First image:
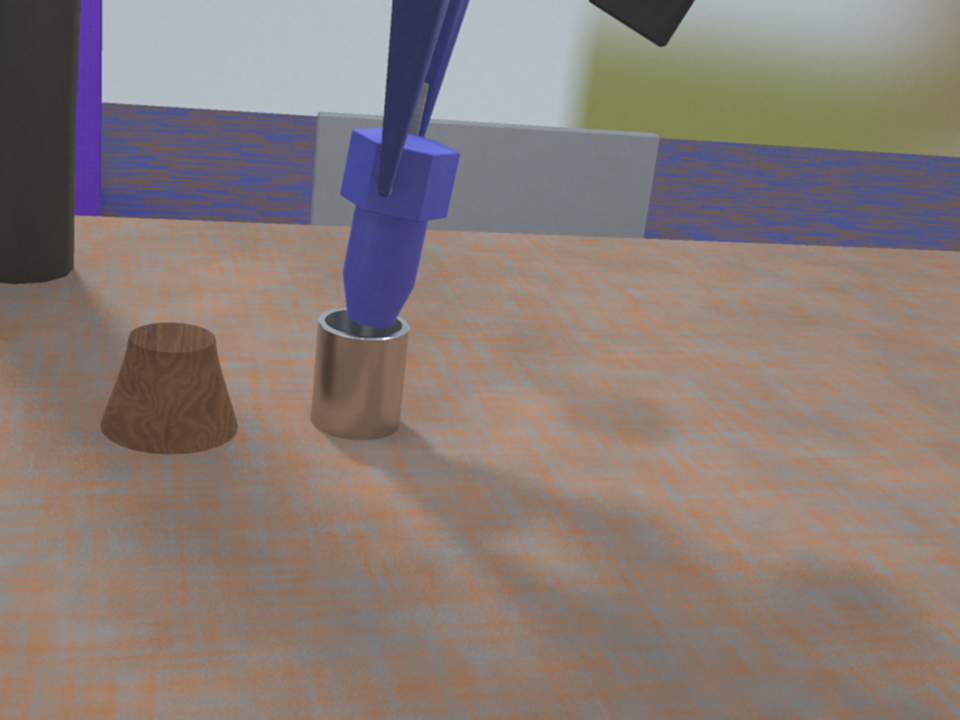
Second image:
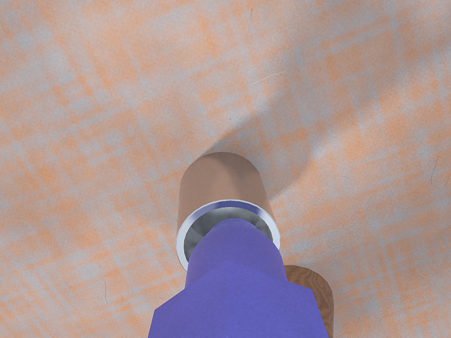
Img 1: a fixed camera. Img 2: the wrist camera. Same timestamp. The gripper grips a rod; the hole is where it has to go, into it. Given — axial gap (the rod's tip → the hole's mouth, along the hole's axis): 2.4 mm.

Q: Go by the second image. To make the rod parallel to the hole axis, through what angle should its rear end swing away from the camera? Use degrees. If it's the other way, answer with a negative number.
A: 6
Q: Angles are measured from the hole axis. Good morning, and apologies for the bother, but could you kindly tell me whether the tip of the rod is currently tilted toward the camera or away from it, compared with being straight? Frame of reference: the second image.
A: Away
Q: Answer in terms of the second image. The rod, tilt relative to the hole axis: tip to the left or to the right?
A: Right
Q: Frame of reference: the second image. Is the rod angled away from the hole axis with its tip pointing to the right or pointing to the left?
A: Right
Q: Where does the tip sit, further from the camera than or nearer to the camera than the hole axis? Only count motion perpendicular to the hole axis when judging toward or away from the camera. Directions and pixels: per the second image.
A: Nearer
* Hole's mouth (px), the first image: (363, 322)
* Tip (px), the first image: (370, 319)
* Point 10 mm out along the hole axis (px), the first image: (365, 299)
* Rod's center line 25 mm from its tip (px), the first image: (381, 262)
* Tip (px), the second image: (234, 243)
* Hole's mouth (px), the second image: (228, 246)
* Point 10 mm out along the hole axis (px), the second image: (230, 262)
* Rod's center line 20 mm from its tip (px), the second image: (235, 273)
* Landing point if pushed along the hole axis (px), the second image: (233, 239)
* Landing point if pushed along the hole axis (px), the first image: (369, 324)
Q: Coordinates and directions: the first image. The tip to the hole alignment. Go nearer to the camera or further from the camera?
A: Further
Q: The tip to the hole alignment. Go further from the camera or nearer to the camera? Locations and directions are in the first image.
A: Further
